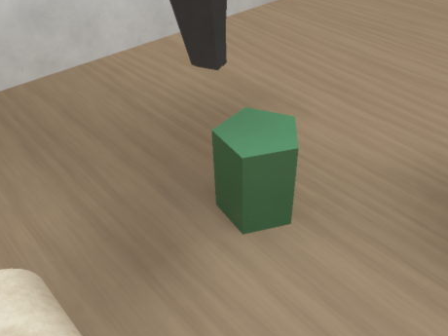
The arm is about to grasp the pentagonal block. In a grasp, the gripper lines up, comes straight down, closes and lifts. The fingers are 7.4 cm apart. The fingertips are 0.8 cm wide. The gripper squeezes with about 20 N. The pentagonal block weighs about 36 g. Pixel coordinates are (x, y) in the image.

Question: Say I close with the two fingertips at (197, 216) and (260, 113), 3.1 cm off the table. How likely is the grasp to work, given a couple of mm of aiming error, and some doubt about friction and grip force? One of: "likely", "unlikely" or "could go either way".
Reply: likely
